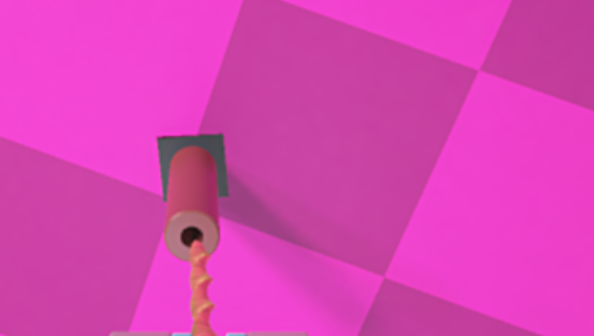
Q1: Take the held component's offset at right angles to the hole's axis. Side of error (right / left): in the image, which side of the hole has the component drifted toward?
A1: Right
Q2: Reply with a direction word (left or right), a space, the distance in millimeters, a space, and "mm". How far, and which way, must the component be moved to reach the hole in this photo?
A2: left 1.6 mm
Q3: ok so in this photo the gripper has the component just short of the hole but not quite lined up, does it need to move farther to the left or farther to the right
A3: farther to the left
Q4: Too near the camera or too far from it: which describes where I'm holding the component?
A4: Too near the camera.
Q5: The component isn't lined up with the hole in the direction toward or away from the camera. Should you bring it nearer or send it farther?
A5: Farther
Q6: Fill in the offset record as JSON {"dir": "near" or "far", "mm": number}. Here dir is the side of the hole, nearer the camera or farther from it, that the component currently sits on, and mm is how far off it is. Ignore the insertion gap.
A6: {"dir": "near", "mm": 0.6}
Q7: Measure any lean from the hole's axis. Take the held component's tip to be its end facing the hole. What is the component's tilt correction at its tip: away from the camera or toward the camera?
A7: The tip needs 2° toward the camera.
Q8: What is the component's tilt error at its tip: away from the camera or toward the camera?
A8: The tip is off by 2° away from the camera.
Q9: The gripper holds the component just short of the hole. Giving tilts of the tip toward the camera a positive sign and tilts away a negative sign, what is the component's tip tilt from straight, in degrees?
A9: -2°
